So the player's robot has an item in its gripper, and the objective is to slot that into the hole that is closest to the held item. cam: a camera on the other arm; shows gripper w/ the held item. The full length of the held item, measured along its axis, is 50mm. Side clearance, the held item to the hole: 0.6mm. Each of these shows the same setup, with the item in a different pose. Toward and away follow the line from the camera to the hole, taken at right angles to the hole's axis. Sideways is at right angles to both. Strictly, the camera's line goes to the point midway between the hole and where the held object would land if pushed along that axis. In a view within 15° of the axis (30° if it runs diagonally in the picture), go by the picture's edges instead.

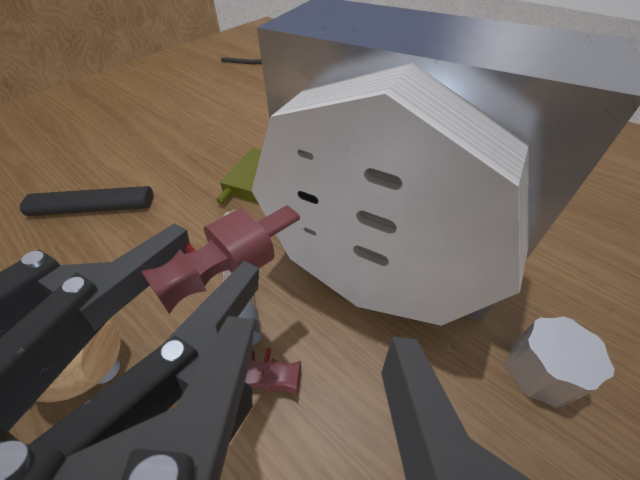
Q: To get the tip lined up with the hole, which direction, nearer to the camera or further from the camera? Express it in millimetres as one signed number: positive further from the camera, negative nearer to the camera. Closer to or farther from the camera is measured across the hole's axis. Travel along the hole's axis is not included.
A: +4.2
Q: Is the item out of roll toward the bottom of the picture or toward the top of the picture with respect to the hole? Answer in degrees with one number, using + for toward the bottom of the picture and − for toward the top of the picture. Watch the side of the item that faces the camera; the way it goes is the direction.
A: 0
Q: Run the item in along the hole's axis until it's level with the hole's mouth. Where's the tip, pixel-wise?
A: (311, 191)
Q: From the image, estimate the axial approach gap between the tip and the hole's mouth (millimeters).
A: 12.8

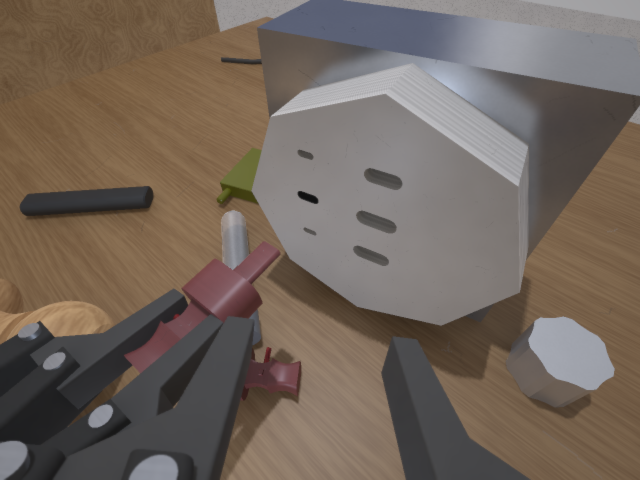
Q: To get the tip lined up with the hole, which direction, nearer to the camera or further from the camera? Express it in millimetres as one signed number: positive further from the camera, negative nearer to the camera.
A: +1.7
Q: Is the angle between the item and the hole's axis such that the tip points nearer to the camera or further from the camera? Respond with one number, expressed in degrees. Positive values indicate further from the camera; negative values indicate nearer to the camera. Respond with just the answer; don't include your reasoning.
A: -8
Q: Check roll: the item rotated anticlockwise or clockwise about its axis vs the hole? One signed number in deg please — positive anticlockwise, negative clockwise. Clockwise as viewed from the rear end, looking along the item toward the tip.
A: 0
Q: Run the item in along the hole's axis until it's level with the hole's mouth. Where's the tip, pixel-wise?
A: (313, 198)
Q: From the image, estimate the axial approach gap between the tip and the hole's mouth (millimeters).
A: 27.7
